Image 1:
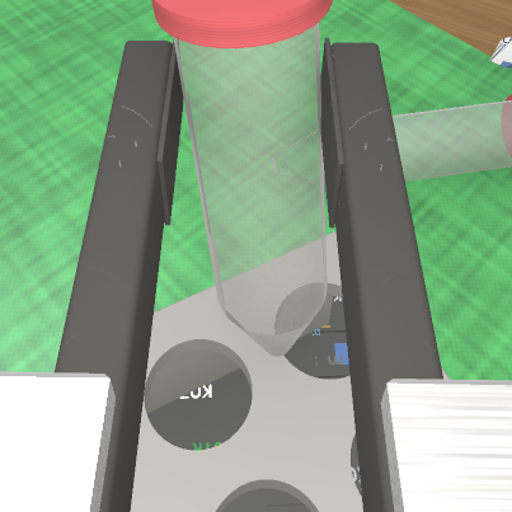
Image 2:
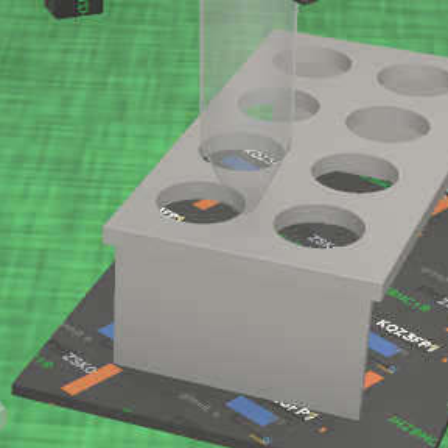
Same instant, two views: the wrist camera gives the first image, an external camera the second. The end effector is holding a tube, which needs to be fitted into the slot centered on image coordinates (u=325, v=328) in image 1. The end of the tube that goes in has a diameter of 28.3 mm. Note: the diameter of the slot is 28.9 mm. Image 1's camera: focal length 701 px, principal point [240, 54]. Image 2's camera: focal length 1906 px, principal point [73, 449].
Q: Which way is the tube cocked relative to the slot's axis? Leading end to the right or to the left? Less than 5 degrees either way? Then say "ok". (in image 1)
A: Right
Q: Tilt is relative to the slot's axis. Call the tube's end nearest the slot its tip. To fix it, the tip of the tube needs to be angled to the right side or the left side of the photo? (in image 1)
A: It needs to be angled to the left side.
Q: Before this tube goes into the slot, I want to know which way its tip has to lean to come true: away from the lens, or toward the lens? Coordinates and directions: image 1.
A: Away from the lens
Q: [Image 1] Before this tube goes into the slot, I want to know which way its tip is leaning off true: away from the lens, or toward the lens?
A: Toward the lens
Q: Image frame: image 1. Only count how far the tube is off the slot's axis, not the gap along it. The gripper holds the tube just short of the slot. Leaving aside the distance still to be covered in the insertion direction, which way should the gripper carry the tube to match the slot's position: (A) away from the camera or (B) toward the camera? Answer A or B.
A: A
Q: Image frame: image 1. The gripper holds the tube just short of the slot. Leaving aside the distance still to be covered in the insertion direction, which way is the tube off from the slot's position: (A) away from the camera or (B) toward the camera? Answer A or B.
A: B
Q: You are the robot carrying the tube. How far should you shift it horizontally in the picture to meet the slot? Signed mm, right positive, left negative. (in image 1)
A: +13 mm
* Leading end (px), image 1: [277, 344]
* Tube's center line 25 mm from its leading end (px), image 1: [271, 287]
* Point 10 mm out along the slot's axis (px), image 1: [327, 310]
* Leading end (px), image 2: [244, 206]
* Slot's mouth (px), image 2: [200, 202]
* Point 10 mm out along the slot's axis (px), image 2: [202, 174]
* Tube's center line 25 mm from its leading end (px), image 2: [245, 140]
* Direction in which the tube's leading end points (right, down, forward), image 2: [0.05, 0.72, 0.69]
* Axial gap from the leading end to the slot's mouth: 2 mm
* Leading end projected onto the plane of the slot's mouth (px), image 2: [244, 212]
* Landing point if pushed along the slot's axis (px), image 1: [277, 348]
